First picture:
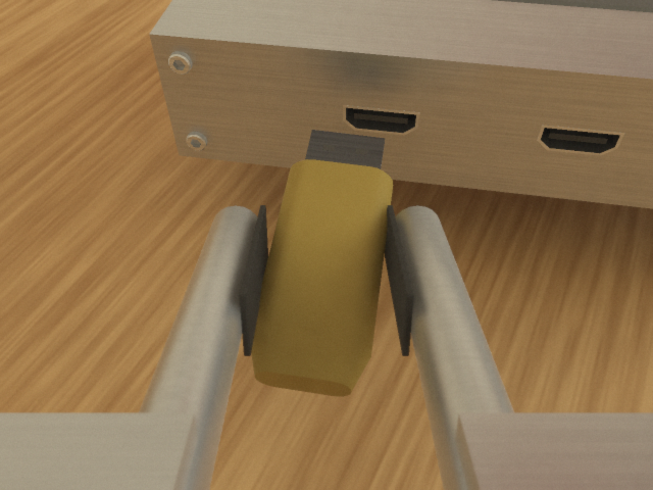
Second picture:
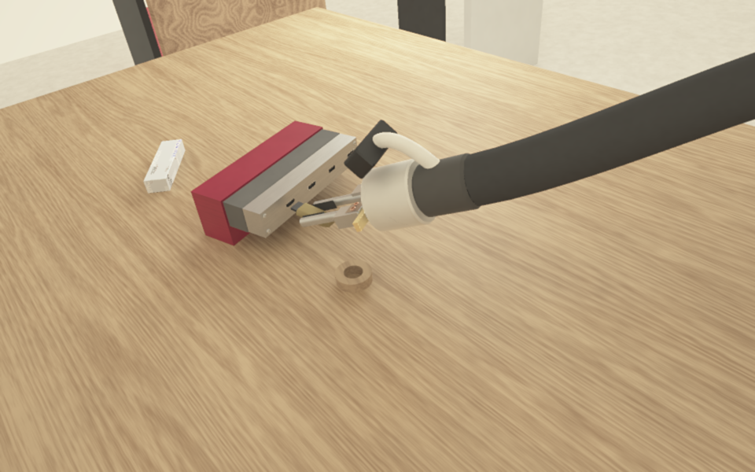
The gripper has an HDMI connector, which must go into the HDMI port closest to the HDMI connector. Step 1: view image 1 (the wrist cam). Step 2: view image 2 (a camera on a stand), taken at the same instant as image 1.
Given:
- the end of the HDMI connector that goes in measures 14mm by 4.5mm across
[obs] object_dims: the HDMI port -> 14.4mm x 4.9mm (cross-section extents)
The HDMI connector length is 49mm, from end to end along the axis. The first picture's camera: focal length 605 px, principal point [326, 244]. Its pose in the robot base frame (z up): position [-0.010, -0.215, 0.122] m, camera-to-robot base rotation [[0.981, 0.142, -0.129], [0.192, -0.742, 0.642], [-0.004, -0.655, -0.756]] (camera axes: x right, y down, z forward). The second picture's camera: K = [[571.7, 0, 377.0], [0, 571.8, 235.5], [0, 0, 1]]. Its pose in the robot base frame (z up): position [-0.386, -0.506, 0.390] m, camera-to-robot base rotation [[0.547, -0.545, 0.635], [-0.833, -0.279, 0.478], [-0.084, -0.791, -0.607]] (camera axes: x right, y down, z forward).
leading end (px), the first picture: [348, 140]
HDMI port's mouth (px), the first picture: [380, 120]
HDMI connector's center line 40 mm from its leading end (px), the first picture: [313, 328]
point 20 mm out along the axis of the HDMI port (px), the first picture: [368, 187]
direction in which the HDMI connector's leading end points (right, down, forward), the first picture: [0.16, -0.83, 0.53]
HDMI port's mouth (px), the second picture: [290, 203]
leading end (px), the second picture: [294, 206]
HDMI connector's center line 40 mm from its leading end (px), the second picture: [324, 219]
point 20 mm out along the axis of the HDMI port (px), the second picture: [304, 207]
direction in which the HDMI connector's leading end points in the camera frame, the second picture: [-0.85, -0.37, 0.37]
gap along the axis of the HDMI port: 11 mm
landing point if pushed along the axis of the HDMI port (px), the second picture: [287, 203]
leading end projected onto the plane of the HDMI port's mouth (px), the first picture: [355, 107]
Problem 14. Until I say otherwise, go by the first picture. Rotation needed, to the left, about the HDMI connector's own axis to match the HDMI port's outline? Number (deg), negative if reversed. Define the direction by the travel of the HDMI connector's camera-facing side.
2
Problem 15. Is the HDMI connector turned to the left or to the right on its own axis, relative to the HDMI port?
right
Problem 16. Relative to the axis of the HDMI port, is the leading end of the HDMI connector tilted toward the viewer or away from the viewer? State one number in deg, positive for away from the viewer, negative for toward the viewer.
-8
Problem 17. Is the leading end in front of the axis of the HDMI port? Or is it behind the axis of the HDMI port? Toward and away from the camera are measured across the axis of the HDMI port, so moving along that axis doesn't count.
in front
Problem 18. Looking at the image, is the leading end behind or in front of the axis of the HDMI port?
in front
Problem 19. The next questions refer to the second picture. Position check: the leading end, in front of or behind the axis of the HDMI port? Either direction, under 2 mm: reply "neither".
in front
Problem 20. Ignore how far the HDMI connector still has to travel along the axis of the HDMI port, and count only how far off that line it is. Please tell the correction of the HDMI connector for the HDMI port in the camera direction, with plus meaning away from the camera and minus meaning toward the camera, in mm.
+6 mm
